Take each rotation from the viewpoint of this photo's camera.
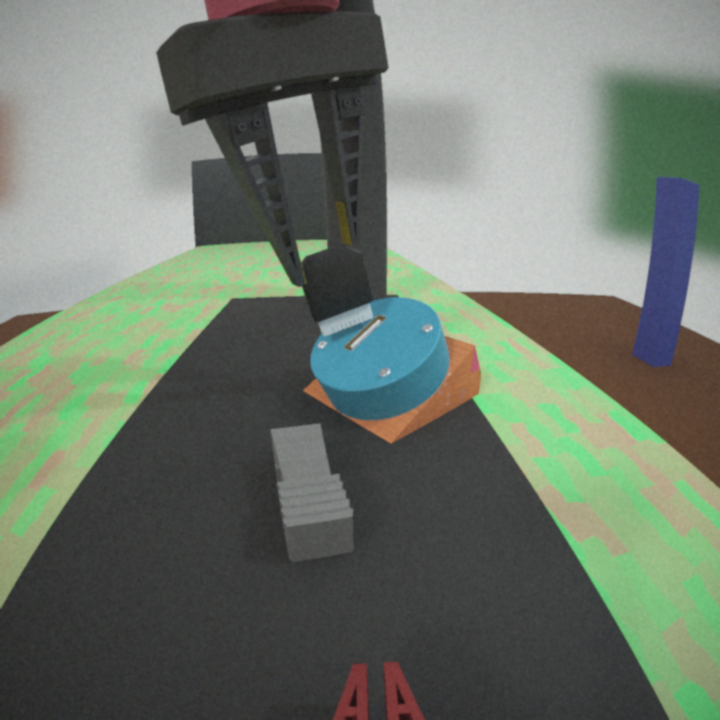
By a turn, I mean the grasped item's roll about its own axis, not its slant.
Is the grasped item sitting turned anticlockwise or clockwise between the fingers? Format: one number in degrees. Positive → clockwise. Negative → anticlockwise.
24
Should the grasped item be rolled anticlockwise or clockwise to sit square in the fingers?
anticlockwise
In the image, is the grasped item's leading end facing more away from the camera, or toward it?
away
